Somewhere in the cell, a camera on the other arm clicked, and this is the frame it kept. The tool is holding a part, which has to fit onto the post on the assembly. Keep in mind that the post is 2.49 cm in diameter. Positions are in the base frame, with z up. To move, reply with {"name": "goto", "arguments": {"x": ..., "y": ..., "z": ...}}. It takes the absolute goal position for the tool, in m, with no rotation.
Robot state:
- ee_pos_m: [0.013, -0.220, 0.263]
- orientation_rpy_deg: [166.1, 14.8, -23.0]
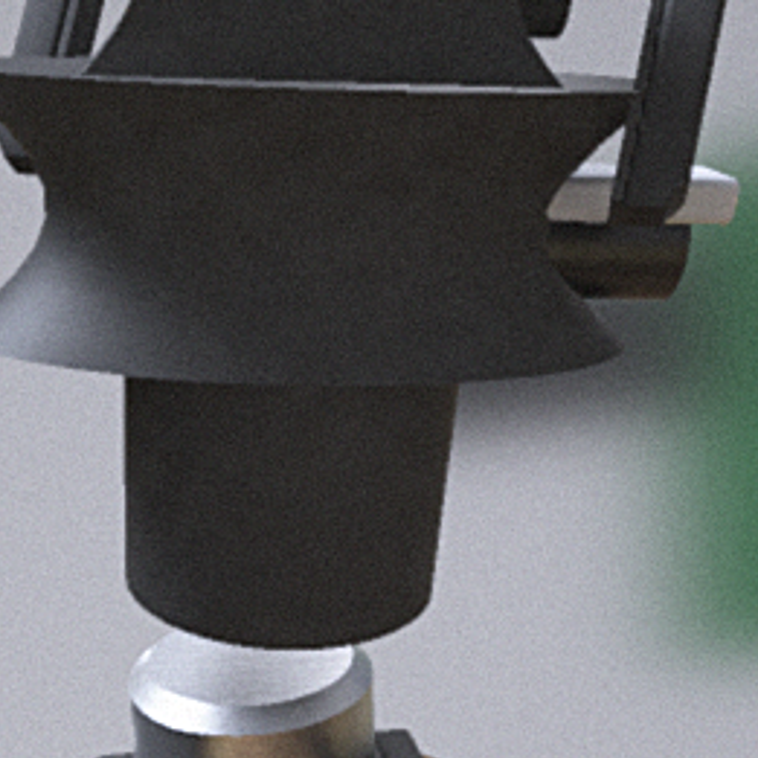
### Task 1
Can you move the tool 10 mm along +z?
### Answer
{"name": "goto", "arguments": {"x": 0.013, "y": -0.220, "z": 0.273}}
